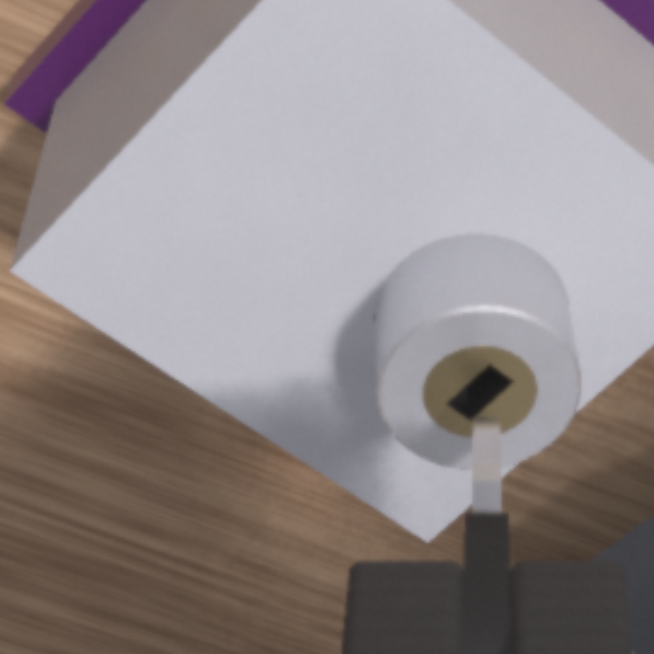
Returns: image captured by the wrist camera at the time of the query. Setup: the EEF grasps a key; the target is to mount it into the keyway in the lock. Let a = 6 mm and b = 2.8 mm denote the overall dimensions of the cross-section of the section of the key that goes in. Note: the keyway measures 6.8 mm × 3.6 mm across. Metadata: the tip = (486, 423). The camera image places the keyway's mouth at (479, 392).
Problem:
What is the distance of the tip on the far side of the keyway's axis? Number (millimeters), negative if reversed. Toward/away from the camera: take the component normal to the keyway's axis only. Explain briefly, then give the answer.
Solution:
Tip at (486, 423), keyway at (479, 392)
Gap along the axis ≈ 2.9 mm
Pushed straight in, it lands at (485, 405)
Its miss has a component of 13.9 px further from the camera
Scale that way ≈ 7.64 px/mm
Offset = 13.9 / 7.64 = 1.8 mm
Final answer: +1.8
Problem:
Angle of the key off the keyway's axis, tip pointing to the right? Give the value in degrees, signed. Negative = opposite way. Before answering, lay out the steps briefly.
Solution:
Tip at (486, 423)
30 mm back along its center line: (486, 624)
If it were straight, that would be at (508, 631)
The difference has a component of 21.1 px to the left
At about 11.19 px/mm, that's 21.1 / 11.19 = 1.9 mm
Its tail end leans asin(1.9 / 30) = 4° that way, so its tip points to the right
Final answer: +4
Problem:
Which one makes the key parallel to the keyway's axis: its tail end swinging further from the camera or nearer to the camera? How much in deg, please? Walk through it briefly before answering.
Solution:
If it were straight, the key would be seen about 38° from end-on
It's seen about 36° from end-on
Its tail end leans 38 - 36 = 2° nearer to the camera, so its tip points further from the camera
Final answer: further, 2 deg
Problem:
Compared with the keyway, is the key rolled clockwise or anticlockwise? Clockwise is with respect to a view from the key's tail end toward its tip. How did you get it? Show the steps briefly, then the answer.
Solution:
Across its tip, its midline runs from (473, 423) to (500, 423)
Matched to the keyway, that would run from (476, 415) to (496, 430)
So it's rolled about 43° anticlockwise
Final answer: anticlockwise
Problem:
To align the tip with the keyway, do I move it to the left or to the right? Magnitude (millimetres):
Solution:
left, 0.4 mm
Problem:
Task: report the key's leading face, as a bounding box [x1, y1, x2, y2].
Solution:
[473, 416, 500, 430]
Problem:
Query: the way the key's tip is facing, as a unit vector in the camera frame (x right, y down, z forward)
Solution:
[0.00, -0.49, 0.87]
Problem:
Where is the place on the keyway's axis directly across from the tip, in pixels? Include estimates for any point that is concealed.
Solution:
(481, 409)
